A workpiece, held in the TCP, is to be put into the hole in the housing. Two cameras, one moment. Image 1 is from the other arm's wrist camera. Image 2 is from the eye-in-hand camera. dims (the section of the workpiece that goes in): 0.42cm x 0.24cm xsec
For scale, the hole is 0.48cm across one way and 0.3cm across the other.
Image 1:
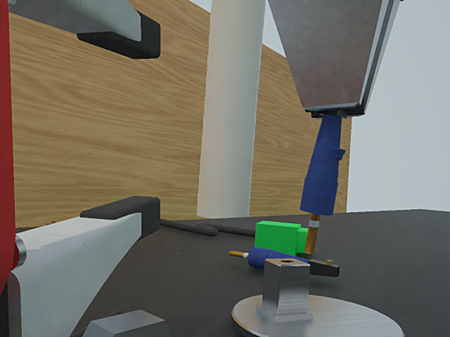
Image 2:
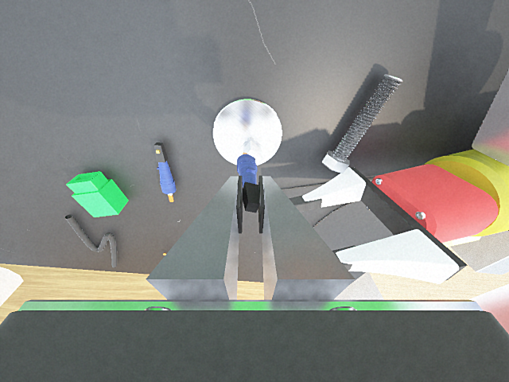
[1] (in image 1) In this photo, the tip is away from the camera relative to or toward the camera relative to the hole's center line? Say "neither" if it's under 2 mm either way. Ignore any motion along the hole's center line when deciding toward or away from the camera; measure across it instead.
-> Away
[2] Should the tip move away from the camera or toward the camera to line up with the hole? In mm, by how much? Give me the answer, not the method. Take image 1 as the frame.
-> Toward, 4.1 mm
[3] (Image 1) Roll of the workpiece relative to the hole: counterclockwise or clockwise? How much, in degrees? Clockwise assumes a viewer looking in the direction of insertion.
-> Can't tell exactly from this view: probably between 16° counterclockwise and 53° counterclockwise. I'd look again from closer, or from another side.
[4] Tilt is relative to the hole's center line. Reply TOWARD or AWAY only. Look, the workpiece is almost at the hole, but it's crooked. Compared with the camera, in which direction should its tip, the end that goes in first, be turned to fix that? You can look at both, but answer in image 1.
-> TOWARD
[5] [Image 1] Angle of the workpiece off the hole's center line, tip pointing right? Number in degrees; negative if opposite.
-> -6
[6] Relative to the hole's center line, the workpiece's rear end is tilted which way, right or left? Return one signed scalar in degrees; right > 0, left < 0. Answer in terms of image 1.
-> 6
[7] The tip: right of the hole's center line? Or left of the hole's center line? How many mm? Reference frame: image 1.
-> Right, 6.9 mm
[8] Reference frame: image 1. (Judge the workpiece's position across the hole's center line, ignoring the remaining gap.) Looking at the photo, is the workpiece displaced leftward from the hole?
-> No
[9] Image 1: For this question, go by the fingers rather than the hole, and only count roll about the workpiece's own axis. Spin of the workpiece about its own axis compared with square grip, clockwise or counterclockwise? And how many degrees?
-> Can't tell exactly from this view: somewhere between 46° clockwise and 9° clockwise. I'd look again from closer, or from another side.
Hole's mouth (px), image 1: [287, 261]
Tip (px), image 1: [309, 252]
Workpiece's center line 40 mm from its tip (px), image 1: [329, 135]
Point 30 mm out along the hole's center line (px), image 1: [293, 170]
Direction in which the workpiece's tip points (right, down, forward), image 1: [-0.16, 0.99, 0.05]
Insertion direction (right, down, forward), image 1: [-0.07, 1.00, -0.04]
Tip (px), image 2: [245, 153]
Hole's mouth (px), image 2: [252, 158]
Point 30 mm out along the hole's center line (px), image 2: [254, 183]
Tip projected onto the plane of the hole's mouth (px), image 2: [245, 151]
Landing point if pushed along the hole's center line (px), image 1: [308, 261]
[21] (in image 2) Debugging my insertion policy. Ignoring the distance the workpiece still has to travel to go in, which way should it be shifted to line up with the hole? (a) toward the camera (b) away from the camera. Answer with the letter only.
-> b
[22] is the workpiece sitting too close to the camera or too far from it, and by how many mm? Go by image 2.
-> too close to the camera, 5.9 mm
